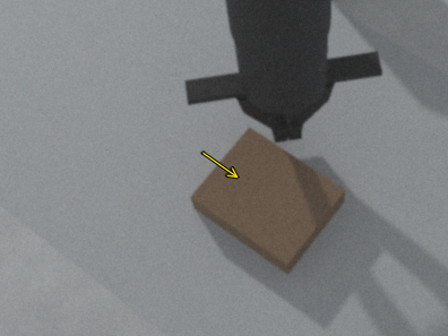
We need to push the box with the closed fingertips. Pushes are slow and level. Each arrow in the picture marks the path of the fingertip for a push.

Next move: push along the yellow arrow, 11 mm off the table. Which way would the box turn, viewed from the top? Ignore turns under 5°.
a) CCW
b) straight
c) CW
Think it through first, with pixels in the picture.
The push goes from [202, 152] to [237, 177].
In the picture, it goes mostly right.
The center of mass is at [268, 199].
The push's line passes through the center of mass.
Pushing right, through the center of mass, slides it with almost no turn.
Answer: b
